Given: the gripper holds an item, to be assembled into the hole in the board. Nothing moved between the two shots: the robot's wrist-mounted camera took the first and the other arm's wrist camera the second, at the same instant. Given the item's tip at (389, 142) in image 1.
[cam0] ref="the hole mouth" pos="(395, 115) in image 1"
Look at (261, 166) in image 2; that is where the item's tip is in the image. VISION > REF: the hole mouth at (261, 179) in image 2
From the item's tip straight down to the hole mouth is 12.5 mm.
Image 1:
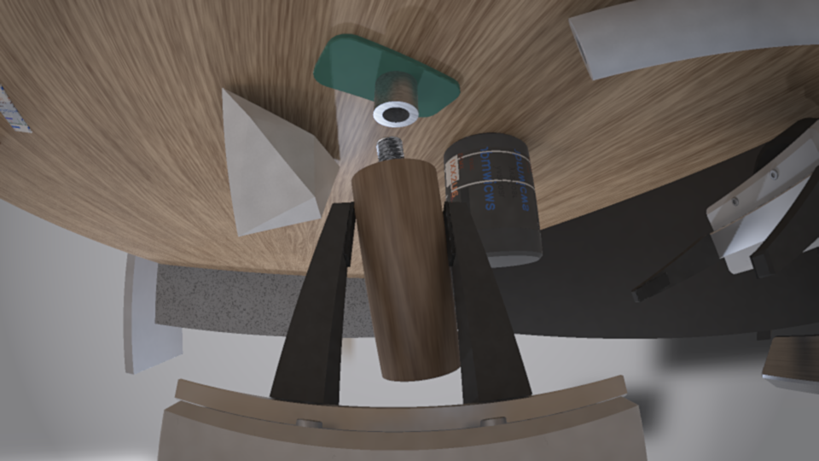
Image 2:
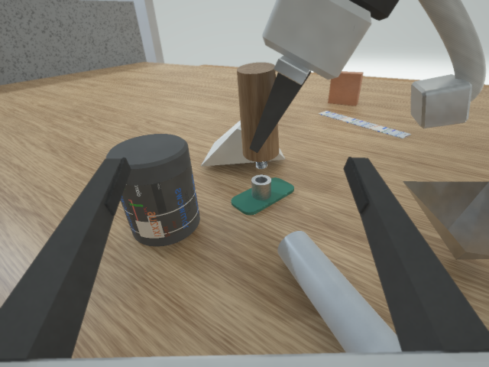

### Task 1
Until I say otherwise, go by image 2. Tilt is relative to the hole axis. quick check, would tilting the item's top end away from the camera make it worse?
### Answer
no

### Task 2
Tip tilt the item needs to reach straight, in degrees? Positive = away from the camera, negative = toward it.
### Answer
-7°

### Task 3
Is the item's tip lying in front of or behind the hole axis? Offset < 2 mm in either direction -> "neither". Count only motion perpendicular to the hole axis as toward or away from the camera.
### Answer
Behind

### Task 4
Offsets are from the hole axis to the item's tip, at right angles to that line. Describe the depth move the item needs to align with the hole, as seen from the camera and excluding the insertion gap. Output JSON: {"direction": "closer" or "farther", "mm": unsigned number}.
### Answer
{"direction": "closer", "mm": 2.5}

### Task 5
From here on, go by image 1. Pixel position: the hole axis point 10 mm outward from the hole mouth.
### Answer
(395, 136)

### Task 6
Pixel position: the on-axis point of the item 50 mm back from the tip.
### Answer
(407, 275)

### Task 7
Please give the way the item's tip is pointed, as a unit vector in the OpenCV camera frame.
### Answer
[-0.14, -0.97, 0.22]

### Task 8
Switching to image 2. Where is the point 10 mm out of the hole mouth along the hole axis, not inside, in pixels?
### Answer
(261, 170)

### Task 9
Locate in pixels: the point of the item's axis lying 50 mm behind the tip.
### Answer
(258, 112)

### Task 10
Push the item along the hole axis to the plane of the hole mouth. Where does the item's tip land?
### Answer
(261, 178)

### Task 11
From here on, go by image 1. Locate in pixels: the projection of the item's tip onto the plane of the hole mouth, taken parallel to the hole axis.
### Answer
(389, 115)
